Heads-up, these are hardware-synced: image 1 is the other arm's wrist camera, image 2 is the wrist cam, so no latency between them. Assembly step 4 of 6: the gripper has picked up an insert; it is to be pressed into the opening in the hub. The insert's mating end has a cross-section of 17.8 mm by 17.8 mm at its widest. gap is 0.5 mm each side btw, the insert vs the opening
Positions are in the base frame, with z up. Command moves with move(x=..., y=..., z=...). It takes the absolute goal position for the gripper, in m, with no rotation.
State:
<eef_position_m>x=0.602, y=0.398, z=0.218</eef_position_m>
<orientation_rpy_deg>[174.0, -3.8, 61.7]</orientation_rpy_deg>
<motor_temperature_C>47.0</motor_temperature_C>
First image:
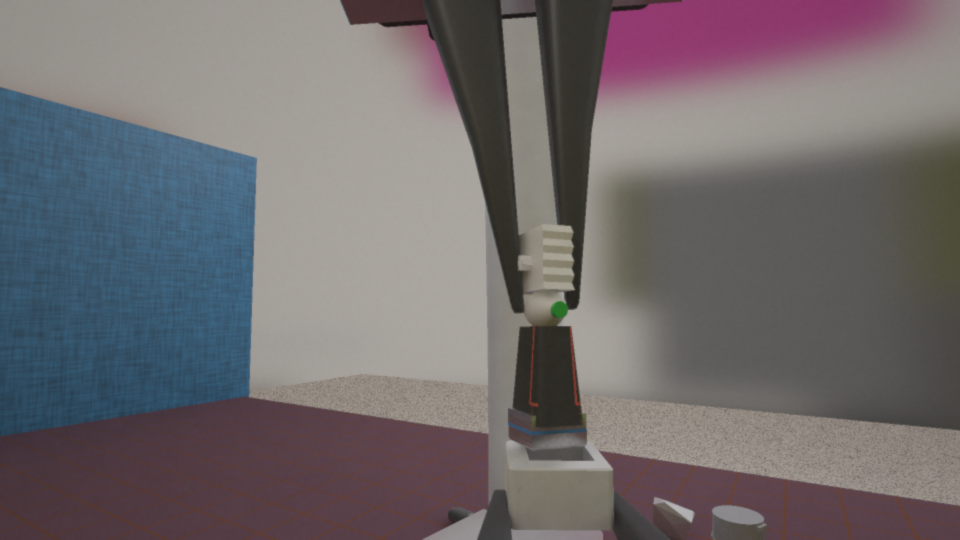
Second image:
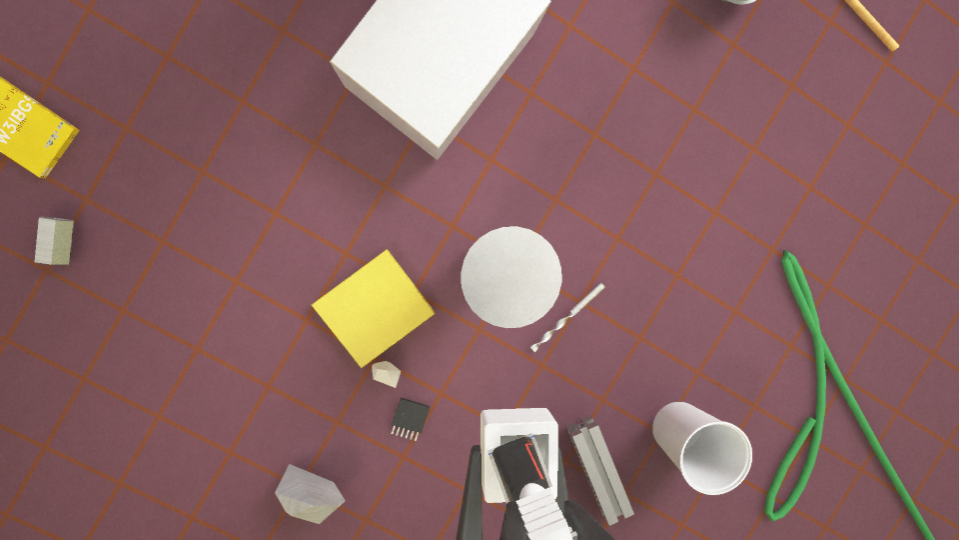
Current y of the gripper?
0.398 m

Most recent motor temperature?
47.0 C
